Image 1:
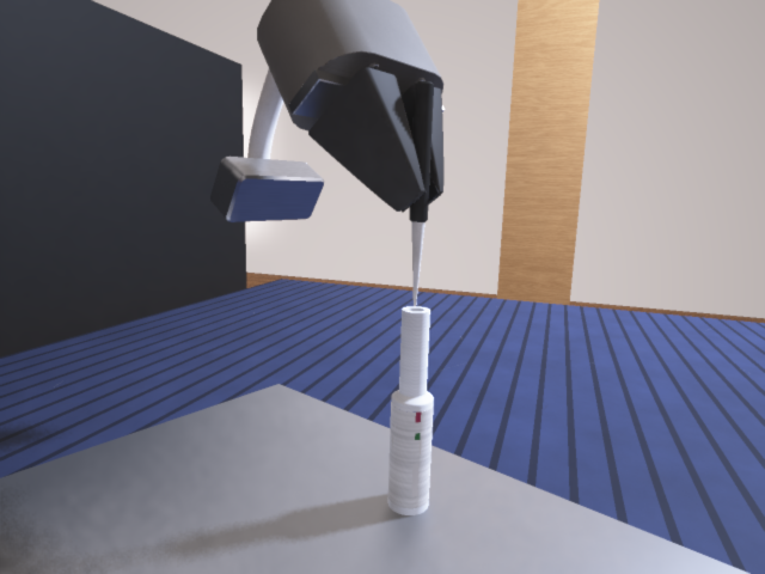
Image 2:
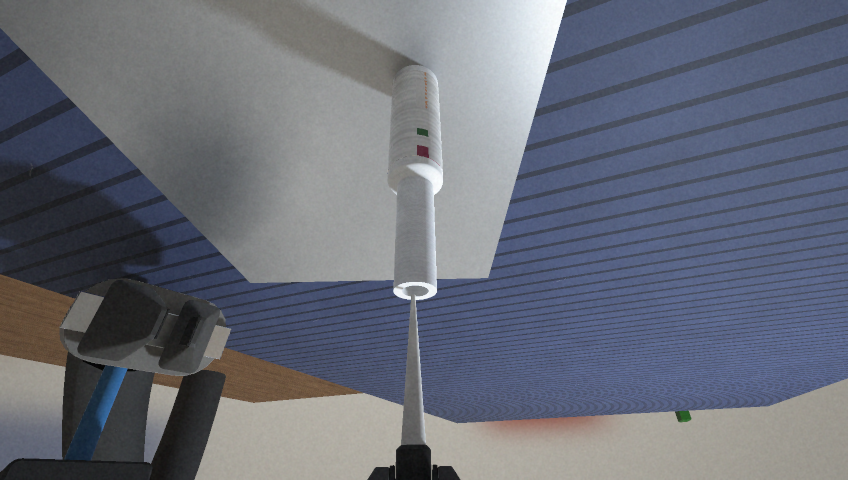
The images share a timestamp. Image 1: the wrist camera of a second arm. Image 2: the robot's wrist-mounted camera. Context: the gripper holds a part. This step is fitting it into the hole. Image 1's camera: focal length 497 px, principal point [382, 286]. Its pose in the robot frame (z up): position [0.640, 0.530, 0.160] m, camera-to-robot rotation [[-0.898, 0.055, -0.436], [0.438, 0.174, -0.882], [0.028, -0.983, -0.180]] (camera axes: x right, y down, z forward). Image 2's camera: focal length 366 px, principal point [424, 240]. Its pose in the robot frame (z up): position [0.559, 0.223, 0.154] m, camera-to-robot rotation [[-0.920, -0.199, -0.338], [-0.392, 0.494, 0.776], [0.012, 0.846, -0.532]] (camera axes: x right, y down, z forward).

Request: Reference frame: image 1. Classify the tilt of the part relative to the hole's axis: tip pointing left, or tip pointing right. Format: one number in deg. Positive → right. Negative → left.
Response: 0
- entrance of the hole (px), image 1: [416, 309]
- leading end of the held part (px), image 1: [414, 306]
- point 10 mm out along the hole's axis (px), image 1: [416, 289]
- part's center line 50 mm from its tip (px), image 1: [419, 203]
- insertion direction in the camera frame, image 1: [-0.03, 0.98, 0.18]
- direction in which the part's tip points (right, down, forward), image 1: [-0.03, 0.98, 0.18]
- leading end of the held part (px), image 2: [413, 295]
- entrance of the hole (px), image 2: [415, 291]
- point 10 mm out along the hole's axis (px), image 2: [415, 321]
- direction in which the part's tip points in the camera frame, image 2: [-0.02, -0.85, 0.53]
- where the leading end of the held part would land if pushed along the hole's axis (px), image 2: [413, 290]
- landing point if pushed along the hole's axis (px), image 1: [414, 309]
